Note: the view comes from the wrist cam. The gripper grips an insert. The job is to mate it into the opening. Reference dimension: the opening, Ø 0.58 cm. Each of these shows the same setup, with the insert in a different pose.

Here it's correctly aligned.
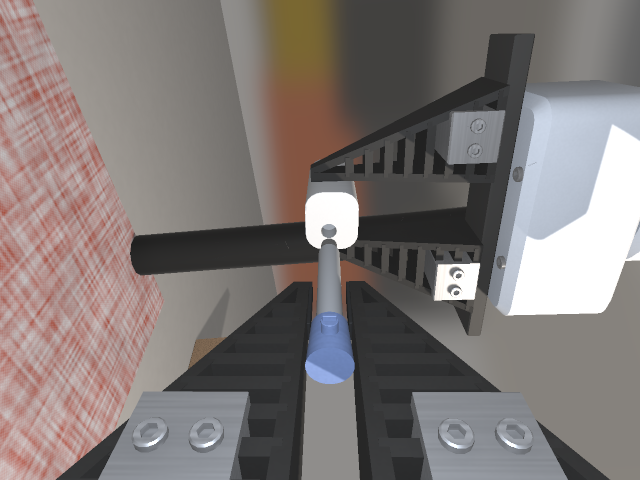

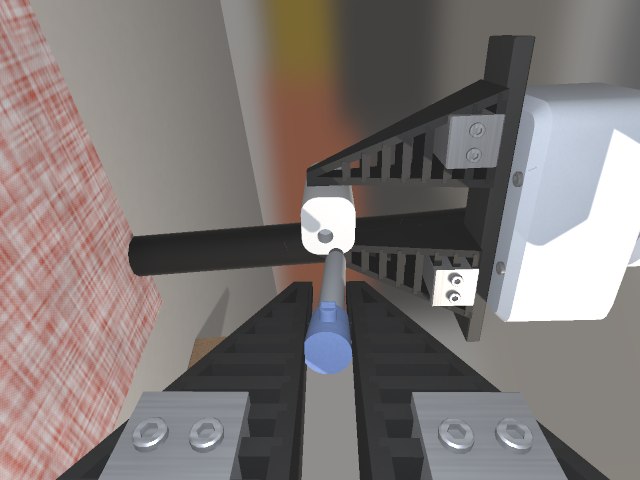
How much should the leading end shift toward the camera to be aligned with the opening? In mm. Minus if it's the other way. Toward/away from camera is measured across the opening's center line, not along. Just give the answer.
3.2
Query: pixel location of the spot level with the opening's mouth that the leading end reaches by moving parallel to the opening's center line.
(335, 243)
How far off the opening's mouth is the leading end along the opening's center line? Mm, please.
8.2 mm

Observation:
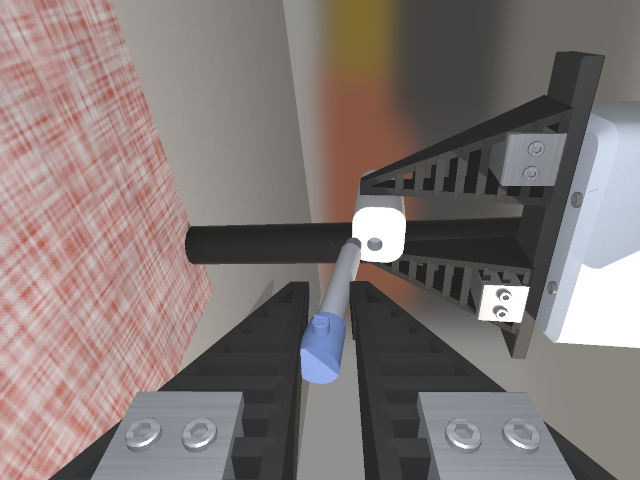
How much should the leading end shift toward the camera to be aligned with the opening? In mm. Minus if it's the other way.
-6.1
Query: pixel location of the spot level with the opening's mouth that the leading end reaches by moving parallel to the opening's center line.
(356, 228)
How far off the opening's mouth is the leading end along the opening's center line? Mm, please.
12.4 mm

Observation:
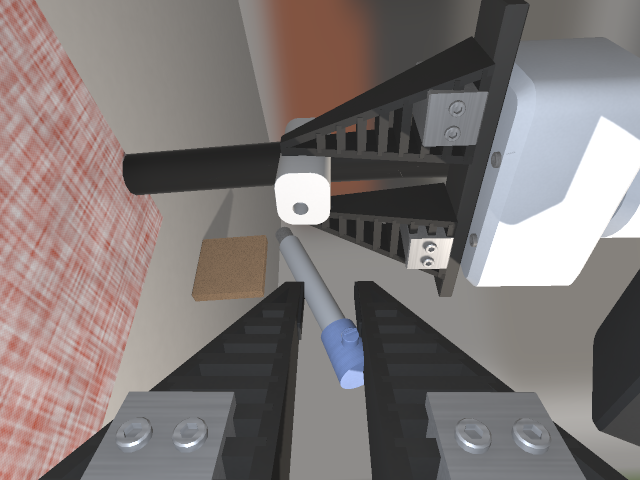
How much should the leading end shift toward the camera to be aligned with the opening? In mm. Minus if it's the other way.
-0.8
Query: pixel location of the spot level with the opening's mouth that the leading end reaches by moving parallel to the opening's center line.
(286, 205)
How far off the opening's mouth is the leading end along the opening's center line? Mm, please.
15.2 mm

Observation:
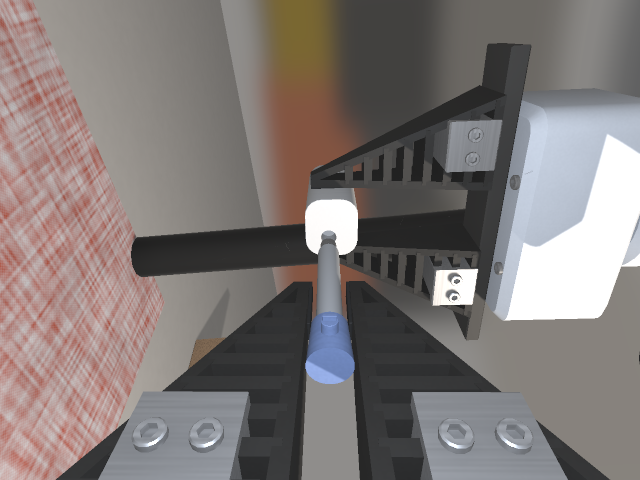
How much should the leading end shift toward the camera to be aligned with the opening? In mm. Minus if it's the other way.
-3.0
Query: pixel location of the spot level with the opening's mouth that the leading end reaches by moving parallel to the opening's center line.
(328, 230)
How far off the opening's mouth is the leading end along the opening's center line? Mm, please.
11.6 mm

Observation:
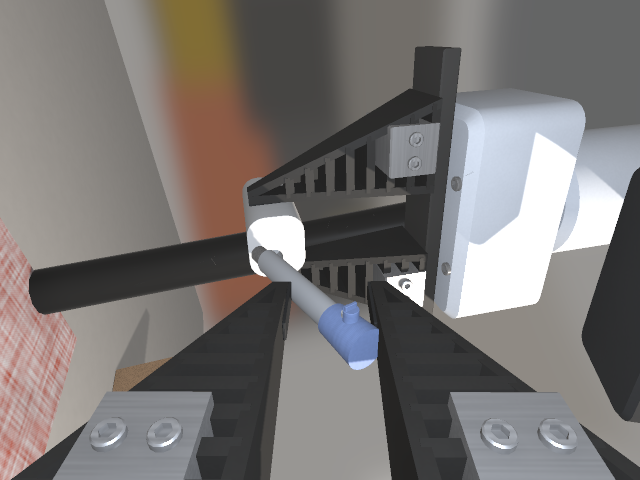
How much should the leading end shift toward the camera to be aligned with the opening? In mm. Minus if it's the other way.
-3.8
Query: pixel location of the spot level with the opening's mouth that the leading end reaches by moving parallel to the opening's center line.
(257, 250)
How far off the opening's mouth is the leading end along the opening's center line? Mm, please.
1.9 mm

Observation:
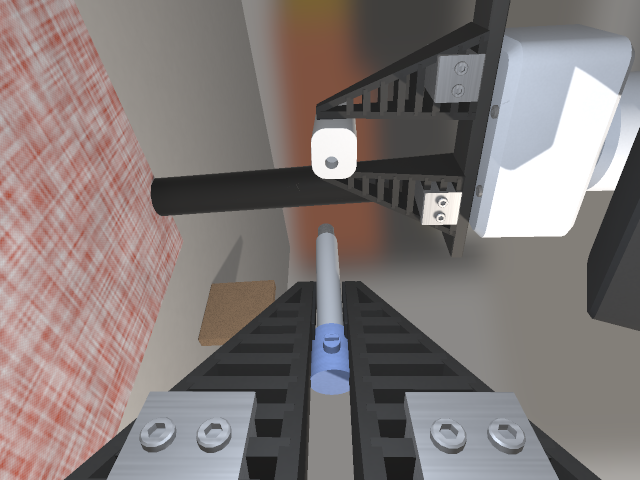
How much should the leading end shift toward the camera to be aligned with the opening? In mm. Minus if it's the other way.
3.0
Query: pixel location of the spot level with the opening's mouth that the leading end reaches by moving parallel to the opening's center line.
(329, 169)
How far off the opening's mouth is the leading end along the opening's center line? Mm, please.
47.8 mm

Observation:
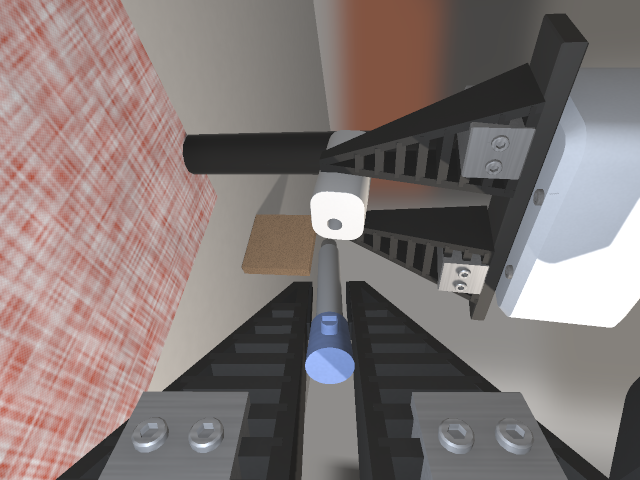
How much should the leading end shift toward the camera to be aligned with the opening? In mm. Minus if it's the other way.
-1.7
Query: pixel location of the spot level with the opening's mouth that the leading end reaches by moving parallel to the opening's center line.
(334, 221)
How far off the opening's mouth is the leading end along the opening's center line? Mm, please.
12.4 mm
